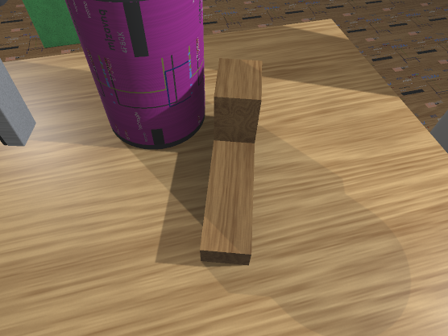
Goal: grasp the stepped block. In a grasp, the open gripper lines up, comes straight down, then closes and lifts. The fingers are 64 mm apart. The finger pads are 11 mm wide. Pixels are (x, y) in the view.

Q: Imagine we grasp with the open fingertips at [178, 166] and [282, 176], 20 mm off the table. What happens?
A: The fingers miss it, and close on air.
